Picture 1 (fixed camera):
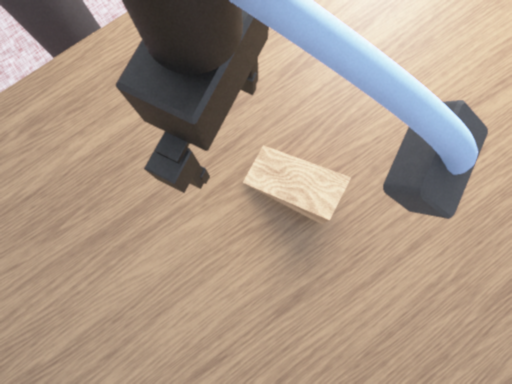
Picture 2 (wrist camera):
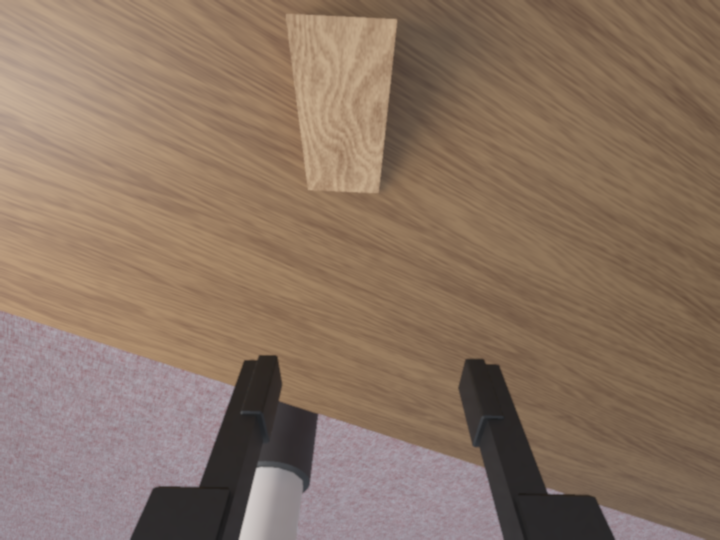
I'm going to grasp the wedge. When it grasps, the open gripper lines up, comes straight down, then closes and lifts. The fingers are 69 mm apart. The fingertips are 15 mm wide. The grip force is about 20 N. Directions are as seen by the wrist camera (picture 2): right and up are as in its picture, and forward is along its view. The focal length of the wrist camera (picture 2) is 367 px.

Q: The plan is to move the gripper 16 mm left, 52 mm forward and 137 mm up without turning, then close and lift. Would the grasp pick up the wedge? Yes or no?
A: Yes

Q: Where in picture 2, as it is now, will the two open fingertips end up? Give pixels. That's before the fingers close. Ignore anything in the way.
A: (270, 82) and (402, 83)

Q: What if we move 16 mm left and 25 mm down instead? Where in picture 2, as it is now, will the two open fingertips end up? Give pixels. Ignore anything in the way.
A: (238, 436) and (418, 439)

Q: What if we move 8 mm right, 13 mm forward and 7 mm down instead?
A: (306, 377) and (471, 380)

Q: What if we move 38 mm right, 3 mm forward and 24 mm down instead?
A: (380, 428) and (557, 432)

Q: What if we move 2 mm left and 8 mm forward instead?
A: (279, 364) and (450, 367)
